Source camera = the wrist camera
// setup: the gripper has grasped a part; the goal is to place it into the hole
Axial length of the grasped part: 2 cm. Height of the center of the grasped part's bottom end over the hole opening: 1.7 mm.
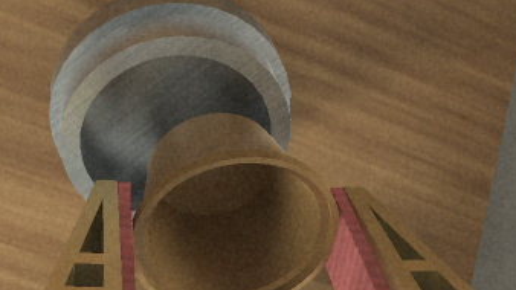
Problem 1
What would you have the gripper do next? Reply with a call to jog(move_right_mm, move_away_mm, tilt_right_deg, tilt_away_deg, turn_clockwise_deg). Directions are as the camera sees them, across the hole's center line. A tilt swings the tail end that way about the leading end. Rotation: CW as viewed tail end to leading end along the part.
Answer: jog(-5.2, -5.8, -2, -4, 0)
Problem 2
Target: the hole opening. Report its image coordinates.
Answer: (175,141)
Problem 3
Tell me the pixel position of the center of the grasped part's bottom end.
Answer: (212,166)
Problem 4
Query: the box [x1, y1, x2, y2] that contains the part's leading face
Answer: [148, 113, 276, 215]
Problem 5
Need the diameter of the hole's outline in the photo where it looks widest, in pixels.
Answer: 192
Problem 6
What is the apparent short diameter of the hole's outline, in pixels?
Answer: 159
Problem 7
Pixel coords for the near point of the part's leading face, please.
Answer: (201,115)
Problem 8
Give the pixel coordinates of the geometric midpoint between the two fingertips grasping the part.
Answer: (226,214)
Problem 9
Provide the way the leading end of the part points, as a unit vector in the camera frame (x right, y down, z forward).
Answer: [-0.09, -0.58, 0.81]
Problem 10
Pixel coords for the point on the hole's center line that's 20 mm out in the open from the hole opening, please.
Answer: (189,210)
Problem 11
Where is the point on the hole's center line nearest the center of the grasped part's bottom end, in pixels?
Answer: (176,146)
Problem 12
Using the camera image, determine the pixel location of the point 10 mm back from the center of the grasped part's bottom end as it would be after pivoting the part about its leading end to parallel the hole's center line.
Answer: (221,200)
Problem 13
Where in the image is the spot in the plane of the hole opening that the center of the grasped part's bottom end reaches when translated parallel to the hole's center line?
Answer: (210,161)
